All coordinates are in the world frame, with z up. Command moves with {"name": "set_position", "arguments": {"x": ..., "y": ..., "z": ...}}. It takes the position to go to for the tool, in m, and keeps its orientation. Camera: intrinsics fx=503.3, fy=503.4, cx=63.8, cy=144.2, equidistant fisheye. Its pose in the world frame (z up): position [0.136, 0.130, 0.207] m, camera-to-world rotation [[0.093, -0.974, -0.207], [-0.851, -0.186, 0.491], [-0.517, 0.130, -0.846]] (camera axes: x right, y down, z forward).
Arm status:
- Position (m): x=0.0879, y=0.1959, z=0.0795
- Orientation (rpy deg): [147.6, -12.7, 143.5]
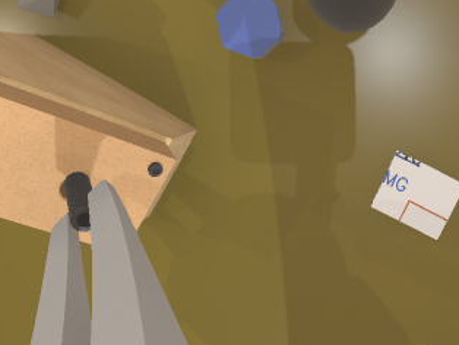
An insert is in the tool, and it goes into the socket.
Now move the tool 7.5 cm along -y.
{"name": "set_position", "arguments": {"x": 0.0879, "y": 0.1209, "z": 0.0795}}

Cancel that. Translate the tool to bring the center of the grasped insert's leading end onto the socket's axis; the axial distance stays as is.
{"name": "set_position", "arguments": {"x": 0.0837, "y": 0.1967, "z": 0.0789}}
